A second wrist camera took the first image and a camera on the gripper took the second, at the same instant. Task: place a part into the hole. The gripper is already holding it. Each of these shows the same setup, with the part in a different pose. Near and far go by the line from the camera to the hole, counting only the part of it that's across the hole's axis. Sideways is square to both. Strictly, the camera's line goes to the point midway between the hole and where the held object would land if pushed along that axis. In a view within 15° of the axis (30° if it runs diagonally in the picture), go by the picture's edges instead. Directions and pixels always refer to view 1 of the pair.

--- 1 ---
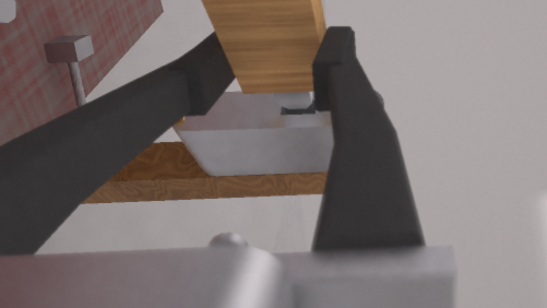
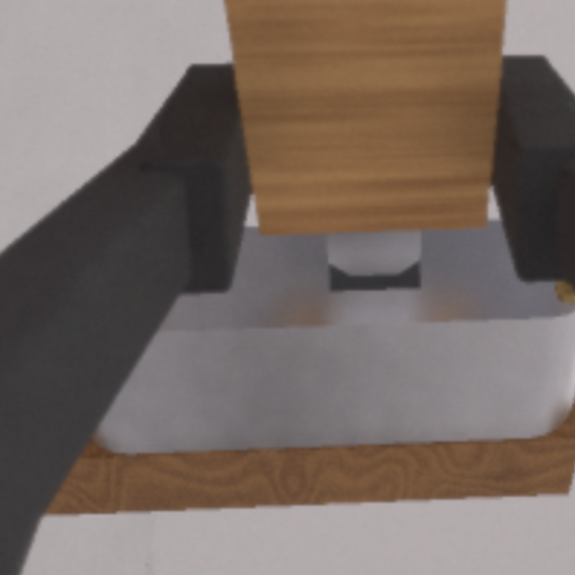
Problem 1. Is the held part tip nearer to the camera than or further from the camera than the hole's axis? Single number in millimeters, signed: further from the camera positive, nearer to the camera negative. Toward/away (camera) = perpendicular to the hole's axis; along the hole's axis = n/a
0
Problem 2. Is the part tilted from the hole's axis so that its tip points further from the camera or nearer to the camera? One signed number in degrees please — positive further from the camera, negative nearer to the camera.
0
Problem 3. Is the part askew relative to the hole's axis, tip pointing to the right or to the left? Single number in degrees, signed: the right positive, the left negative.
0

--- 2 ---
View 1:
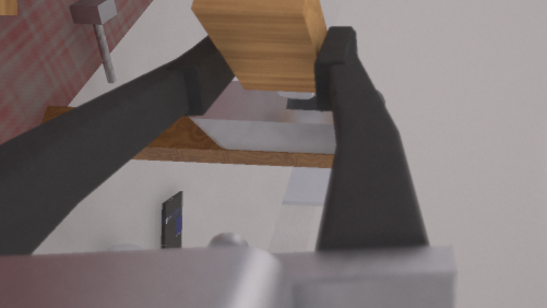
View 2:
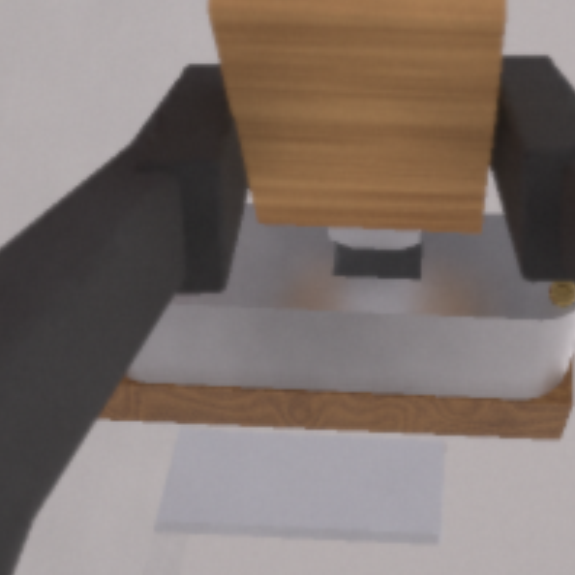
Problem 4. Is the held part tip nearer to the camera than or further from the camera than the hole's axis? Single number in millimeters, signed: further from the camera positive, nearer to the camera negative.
0
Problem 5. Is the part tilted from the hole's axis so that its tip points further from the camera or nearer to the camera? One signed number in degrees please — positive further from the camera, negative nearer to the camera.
0
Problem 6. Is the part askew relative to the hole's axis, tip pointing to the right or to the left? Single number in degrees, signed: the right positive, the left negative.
0

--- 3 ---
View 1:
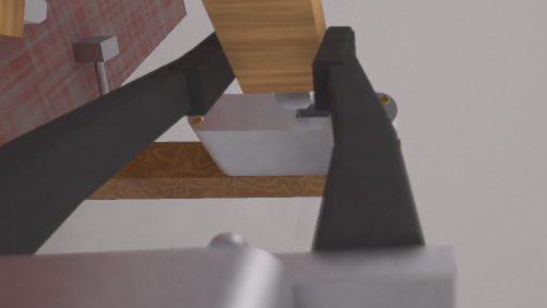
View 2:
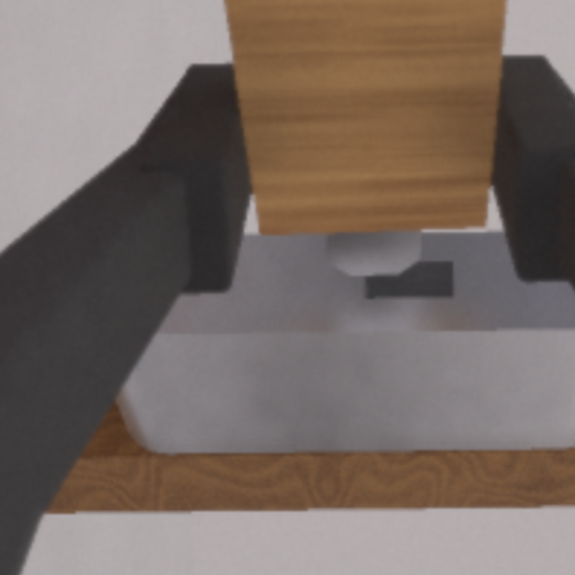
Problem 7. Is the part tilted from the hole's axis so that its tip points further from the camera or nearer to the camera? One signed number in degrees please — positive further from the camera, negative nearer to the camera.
+1
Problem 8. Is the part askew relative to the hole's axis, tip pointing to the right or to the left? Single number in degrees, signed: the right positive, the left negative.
-1

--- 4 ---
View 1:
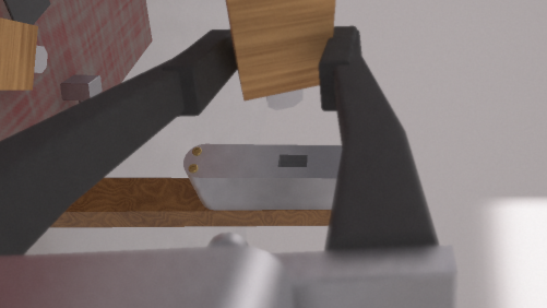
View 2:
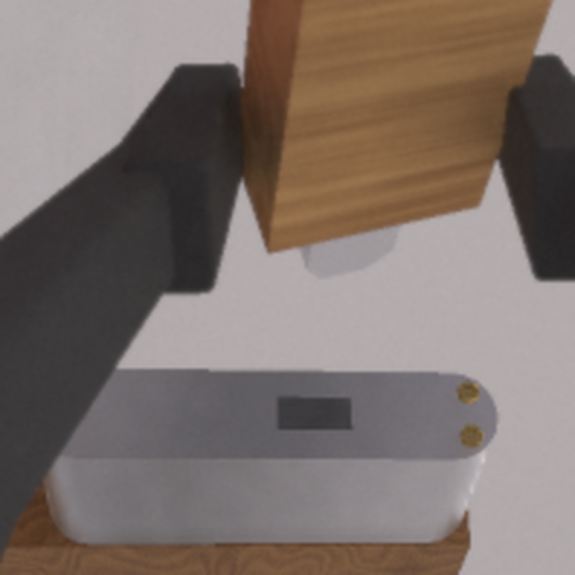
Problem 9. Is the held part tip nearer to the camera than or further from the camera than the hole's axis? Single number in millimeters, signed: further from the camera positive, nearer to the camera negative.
-4
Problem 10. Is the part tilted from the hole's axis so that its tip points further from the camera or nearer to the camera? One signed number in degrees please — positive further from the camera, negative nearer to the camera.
+1
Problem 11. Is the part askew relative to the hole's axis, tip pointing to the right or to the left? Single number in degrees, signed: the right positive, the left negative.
-2

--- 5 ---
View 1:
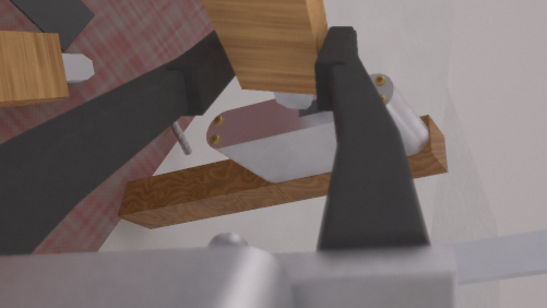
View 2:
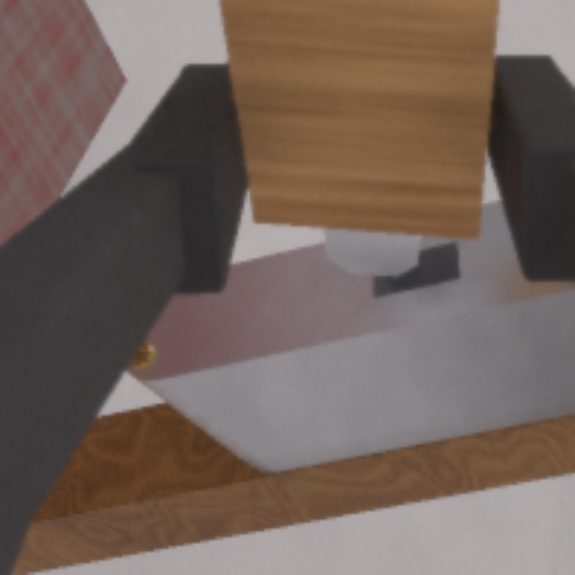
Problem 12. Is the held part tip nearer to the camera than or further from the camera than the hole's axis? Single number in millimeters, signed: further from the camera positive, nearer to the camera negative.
+4
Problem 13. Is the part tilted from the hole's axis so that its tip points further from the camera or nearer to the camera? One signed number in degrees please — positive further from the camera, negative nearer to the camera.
+14
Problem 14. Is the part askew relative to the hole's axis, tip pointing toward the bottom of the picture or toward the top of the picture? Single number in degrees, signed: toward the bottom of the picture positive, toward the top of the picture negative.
+16
